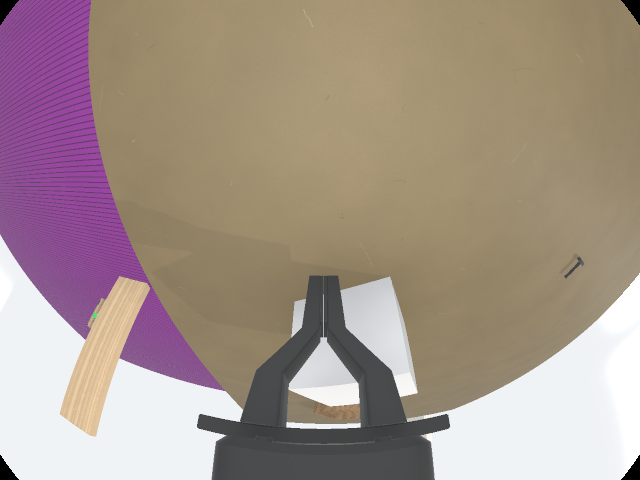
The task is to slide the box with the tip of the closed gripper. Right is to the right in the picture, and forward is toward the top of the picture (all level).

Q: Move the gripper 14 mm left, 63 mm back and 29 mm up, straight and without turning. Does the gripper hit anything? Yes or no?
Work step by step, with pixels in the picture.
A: Path of the gripper's tip: (323, 285) to (301, 377)
Height above the table: 15 mm to 43 mm
After 15 mm, a finger hits the box at (352, 383).
Answer: Yes
